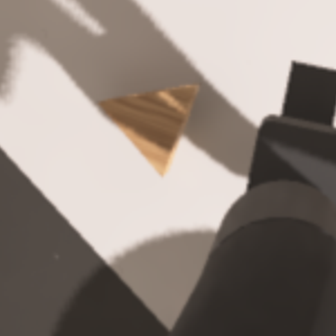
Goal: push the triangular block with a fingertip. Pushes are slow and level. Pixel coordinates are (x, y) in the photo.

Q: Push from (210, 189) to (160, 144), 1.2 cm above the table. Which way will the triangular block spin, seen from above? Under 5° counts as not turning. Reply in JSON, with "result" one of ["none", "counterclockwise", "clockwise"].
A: {"result": "clockwise"}
